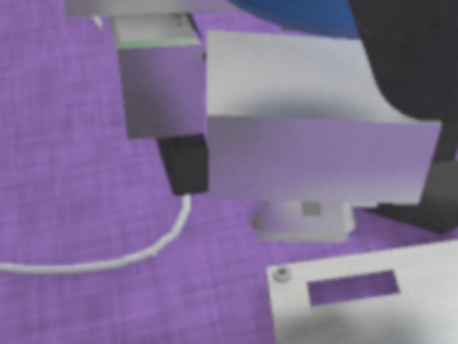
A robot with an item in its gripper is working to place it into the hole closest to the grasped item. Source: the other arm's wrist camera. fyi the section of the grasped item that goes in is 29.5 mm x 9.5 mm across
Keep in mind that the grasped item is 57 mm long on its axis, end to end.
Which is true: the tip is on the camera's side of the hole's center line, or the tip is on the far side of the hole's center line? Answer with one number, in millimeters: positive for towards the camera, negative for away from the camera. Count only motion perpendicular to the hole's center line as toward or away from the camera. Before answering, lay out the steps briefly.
Tip at [299, 231], hole at [353, 287]
Gap along the axis ≈ 24.1 mm
Pushed straight in, it lands at [304, 279]
Its miss has a component of 10.6 px away from the camera
Scale that way ≈ 2.17 px/mm
Offset = 10.6 / 2.17 = 4.9 mm
=> -4.9
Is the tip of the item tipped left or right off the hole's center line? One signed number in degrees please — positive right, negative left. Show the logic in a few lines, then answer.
Tip at [299, 231]
50 mm back along its center line: [316, 98]
If it were straight, that would be at [287, 99]
The difference has a component of 29.3 px right
At about 3.72 px/mm, that's 29.3 / 3.72 = 7.9 mm
Its back end leans asin(7.9 / 50) = 9° that way, so its tip points left
=> -9
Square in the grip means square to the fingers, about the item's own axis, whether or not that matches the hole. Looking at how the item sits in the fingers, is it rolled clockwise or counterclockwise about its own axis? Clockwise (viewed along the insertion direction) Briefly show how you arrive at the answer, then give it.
Across its tip, its midline runs from [256, 230] to [342, 231]
Square in the fingers, that would run from [258, 238] to [339, 225]
So it's rolled about 13° clockwise
=> clockwise
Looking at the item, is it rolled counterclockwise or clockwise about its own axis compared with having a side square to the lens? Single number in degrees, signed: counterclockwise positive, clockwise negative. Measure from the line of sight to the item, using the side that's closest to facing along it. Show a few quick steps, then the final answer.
Across its tip, its midline runs from [256, 230] to [342, 231]
Square to the camera, that would run from [256, 225] to [342, 237]
So it's rolled about 10° counterclockwise
=> +10
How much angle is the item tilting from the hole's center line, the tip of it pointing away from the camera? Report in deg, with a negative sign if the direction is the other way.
-1
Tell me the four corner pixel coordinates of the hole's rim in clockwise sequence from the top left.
[305, 281], [393, 269], [401, 293], [310, 307]
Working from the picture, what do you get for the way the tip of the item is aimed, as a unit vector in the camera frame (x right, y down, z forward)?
[-0.15, 0.66, 0.74]
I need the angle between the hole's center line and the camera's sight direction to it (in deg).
40 degrees
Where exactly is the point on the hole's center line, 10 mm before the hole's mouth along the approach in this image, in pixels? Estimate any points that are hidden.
[352, 268]
